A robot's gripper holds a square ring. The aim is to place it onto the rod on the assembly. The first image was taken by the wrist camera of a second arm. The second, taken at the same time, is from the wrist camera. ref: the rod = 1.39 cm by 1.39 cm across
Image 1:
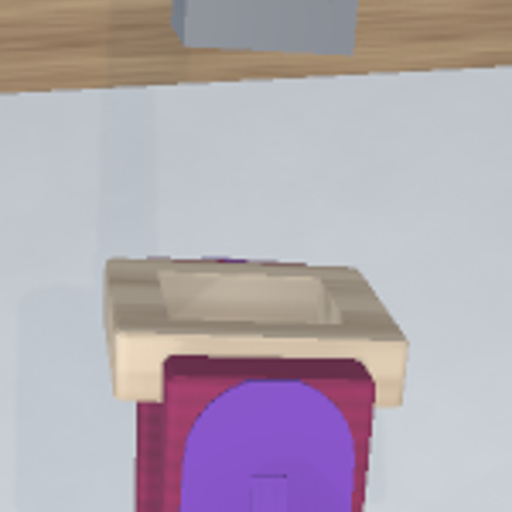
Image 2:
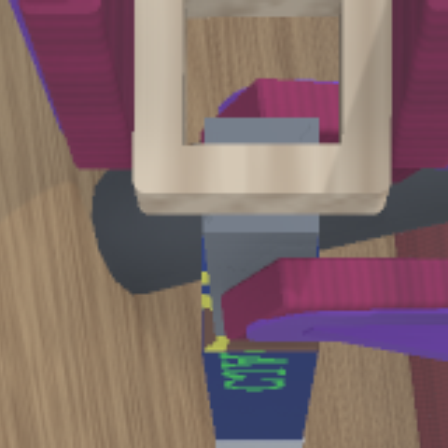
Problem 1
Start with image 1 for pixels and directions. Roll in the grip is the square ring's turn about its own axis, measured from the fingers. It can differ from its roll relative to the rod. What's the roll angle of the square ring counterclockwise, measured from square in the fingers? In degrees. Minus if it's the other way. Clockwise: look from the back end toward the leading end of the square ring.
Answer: 0
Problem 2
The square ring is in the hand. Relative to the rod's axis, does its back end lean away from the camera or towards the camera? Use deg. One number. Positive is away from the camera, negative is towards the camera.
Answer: 0
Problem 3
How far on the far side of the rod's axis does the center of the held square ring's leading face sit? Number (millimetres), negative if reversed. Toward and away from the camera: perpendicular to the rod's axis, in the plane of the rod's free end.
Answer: 0.1
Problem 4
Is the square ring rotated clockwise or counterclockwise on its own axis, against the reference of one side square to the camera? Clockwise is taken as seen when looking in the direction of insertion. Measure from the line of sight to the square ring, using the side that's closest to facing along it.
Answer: clockwise
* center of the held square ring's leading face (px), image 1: (248, 297)
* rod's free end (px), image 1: (258, 39)
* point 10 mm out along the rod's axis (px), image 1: (251, 160)
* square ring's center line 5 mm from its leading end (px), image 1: (245, 350)
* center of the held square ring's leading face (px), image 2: (262, 93)
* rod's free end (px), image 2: (261, 174)
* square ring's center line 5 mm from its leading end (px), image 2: (262, 69)
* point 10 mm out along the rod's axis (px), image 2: (261, 139)
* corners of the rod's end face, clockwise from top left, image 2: (203, 117), (319, 116), (319, 232), (203, 232)
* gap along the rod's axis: 22.2 mm
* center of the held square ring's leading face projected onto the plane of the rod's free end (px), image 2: (261, 179)
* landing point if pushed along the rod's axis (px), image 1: (264, 40)
